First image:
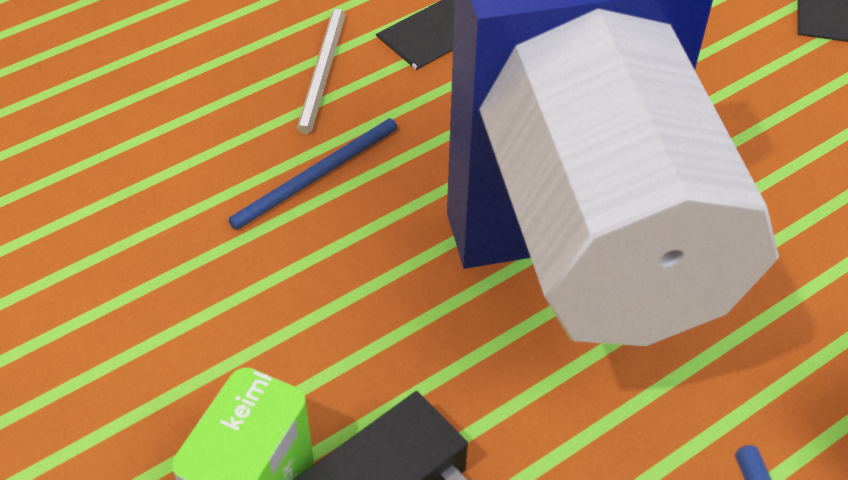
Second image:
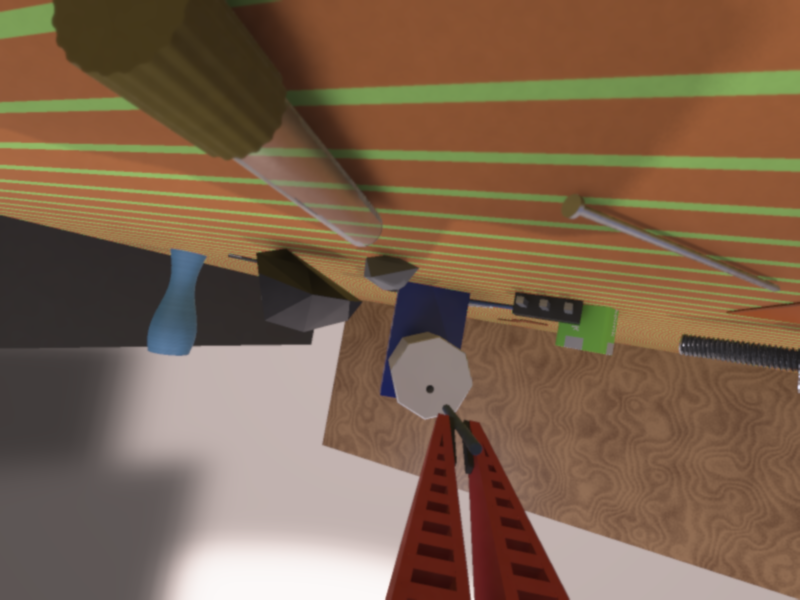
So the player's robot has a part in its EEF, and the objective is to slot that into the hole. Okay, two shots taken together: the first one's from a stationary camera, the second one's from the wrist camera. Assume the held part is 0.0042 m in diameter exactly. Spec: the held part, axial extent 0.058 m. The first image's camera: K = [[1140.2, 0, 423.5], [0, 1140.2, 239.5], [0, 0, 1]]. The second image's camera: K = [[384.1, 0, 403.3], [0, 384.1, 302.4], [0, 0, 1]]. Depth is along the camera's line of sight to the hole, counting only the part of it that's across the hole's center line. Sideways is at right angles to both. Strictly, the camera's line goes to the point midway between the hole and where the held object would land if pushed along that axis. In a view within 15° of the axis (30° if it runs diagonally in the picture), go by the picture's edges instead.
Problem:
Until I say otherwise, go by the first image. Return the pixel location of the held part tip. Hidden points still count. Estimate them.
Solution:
(744,449)
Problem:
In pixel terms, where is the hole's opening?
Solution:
(671,258)
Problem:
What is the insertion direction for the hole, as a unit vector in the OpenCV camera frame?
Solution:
[-0.21, -0.76, 0.62]
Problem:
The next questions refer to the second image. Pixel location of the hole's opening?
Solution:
(430,389)
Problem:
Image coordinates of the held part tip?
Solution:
(446,408)
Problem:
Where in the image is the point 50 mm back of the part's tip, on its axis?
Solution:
(470,441)
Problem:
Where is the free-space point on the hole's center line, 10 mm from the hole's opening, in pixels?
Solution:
(432,392)
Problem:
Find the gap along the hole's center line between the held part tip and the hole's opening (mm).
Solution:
42.5 mm
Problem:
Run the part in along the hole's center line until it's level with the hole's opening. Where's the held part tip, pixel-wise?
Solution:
(433,390)
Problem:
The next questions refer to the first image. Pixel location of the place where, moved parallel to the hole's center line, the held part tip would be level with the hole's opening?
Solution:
(661,258)
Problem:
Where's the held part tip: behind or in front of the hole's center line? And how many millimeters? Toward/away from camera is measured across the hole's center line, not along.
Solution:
in front, 1.3 mm
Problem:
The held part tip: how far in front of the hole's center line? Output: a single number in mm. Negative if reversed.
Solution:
+1.3
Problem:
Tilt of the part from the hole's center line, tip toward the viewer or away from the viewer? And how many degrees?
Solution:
toward, 0.9°
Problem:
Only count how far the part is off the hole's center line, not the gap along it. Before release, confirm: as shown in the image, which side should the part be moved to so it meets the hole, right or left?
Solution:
Right
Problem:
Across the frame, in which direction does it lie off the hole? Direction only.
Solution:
left
